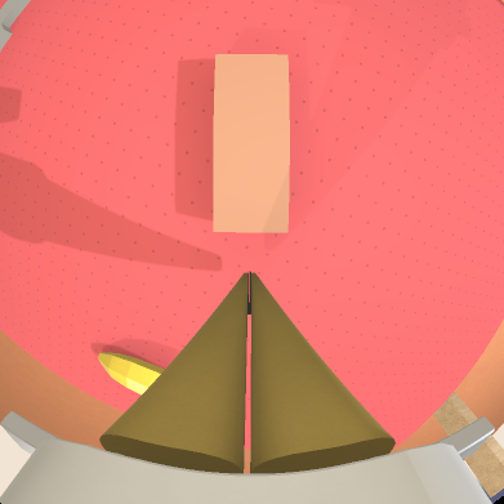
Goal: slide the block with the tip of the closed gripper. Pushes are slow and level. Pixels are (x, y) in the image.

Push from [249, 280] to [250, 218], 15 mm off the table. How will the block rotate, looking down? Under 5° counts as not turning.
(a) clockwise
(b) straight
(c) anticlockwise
b
